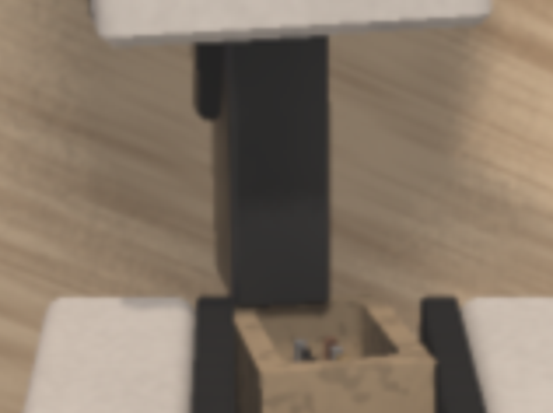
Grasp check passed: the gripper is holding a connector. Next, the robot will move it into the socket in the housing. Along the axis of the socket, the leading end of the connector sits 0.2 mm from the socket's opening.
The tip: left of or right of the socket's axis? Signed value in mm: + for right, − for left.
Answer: -3.4

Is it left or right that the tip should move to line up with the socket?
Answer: right

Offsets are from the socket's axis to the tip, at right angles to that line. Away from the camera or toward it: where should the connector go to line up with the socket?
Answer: Toward it

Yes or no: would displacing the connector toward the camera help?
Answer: Yes

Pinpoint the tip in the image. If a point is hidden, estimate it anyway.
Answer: (271, 286)

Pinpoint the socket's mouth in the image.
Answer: (324, 330)

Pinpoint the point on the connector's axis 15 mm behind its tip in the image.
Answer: (266, 58)

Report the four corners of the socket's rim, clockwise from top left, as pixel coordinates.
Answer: (251, 308), (361, 301), (403, 355), (282, 363)

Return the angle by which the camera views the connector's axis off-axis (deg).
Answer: 75 degrees

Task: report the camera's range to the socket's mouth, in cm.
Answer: 10.6 cm

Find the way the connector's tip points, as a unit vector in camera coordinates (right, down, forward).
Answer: [0.03, 0.92, 0.38]

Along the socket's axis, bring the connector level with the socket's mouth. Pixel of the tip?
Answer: (271, 289)

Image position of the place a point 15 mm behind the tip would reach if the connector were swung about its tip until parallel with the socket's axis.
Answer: (267, 59)
